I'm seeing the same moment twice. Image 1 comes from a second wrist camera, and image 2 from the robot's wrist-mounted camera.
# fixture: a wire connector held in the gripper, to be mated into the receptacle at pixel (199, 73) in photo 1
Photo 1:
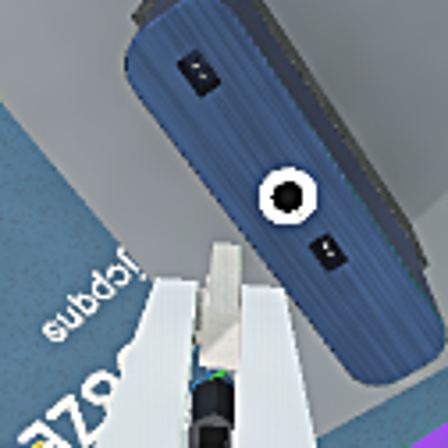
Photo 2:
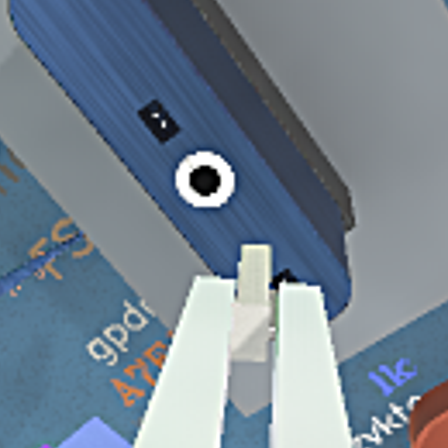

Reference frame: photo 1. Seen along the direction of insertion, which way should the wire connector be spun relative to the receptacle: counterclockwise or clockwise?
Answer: It should be spun counterclockwise.
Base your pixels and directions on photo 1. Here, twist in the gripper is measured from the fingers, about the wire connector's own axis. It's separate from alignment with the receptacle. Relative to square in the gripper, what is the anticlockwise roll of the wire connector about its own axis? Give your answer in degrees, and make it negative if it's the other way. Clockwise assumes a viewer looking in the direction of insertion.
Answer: 0
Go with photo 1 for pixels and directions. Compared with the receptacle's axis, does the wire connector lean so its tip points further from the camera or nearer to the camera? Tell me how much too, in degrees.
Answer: nearer, 1°
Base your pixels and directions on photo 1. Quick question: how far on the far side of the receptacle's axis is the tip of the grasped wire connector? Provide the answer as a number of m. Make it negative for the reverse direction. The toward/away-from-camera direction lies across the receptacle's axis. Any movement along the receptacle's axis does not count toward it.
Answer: 0.0225
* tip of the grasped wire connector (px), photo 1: (225,264)
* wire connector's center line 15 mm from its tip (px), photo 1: (222,307)
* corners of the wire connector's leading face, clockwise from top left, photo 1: (212,242), (242,244), (238,286), (209,284)
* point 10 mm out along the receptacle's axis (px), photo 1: (196,85)
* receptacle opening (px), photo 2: (288,287)
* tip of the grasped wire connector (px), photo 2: (255,265)
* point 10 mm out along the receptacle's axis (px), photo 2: (288,308)
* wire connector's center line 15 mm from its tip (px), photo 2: (252,303)
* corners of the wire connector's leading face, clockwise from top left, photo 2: (242,242), (271,245), (267,286), (239,284)
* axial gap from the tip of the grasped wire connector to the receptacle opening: 0.0383 m
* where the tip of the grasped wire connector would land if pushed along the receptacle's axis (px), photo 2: (261,190)
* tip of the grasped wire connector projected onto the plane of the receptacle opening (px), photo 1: (230,187)
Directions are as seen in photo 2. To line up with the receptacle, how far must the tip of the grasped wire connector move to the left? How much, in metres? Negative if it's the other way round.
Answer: -0.0069
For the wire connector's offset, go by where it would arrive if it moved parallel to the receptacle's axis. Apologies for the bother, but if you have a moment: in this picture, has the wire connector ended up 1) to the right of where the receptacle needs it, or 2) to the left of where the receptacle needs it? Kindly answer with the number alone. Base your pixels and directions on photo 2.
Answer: 2
